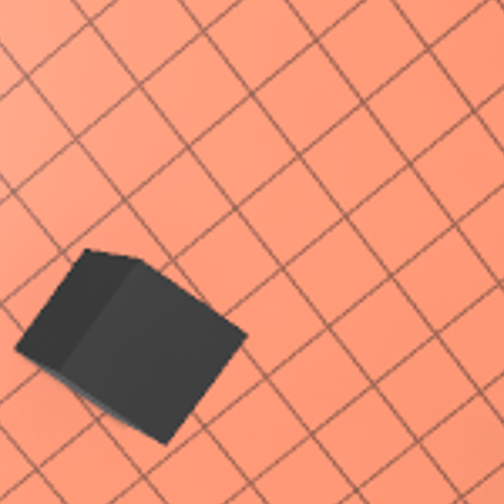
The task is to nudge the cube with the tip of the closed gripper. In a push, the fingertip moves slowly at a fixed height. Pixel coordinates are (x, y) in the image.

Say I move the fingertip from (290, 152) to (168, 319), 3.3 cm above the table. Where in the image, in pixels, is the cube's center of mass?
(123, 342)

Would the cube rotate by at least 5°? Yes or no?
No
